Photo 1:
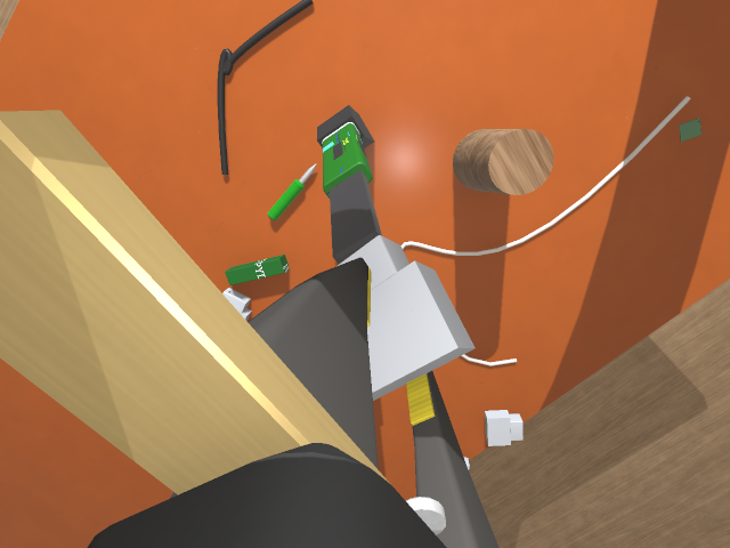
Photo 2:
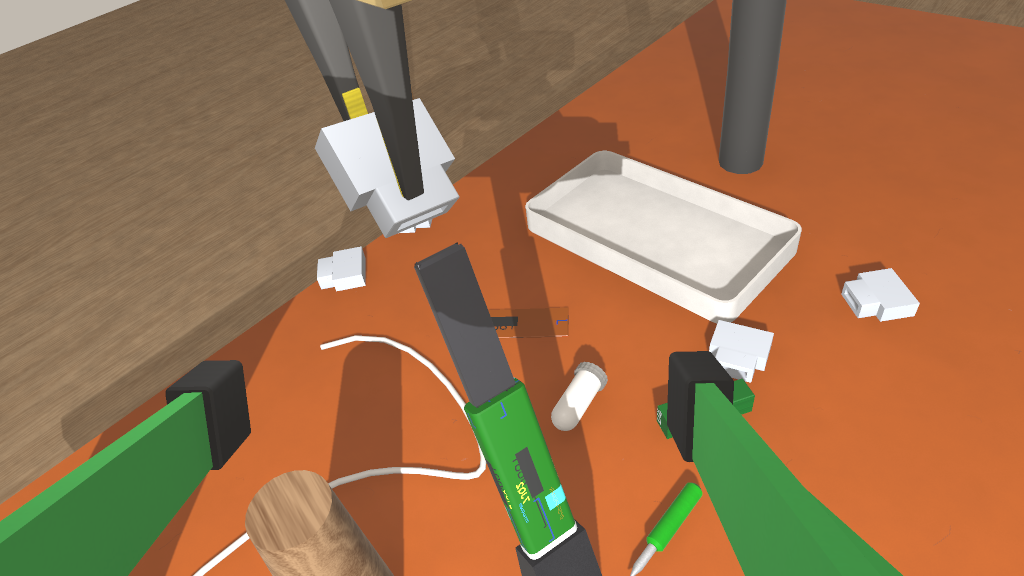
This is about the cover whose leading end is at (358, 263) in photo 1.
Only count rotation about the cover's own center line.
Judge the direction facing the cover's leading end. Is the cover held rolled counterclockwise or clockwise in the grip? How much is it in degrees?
clockwise, 12°
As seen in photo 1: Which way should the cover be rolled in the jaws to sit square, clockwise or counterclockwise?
clockwise
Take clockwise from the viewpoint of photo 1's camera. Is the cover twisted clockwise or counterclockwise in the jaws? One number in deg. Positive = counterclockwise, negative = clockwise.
12
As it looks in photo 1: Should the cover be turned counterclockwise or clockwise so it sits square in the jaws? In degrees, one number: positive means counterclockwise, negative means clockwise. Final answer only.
-12
